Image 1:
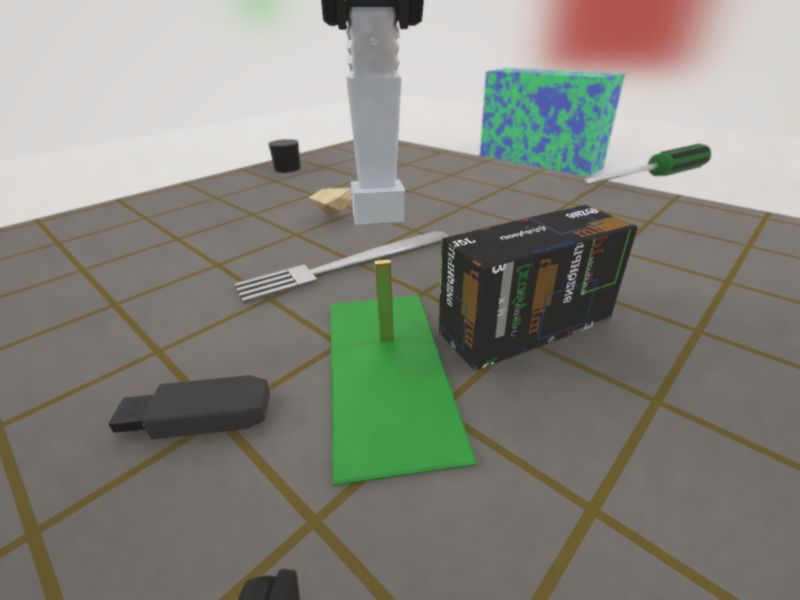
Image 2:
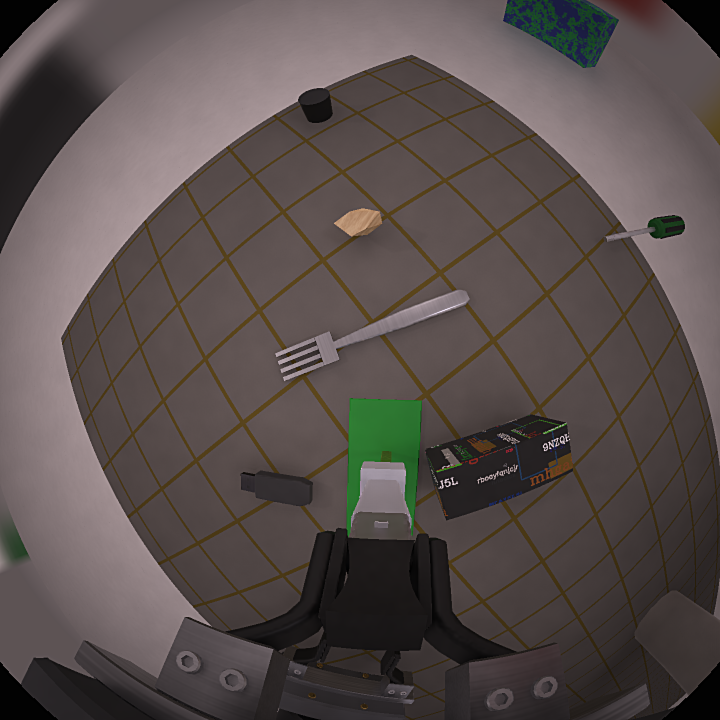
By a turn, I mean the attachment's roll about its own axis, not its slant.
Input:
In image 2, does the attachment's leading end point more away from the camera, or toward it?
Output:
Away
